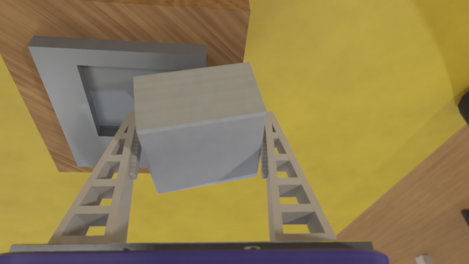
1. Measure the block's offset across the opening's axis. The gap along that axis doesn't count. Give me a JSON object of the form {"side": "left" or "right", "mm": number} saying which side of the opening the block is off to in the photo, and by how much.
{"side": "right", "mm": 24.2}

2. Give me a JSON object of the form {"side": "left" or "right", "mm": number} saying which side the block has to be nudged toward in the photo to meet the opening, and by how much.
{"side": "left", "mm": 24.2}

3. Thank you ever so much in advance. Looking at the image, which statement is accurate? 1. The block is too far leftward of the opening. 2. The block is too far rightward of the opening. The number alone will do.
2

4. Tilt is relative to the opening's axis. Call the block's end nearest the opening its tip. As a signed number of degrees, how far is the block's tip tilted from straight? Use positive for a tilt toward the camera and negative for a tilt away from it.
+2°

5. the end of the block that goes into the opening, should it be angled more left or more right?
right

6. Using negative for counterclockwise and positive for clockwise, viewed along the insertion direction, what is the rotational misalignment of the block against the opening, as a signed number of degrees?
-5°

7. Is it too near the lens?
Yes
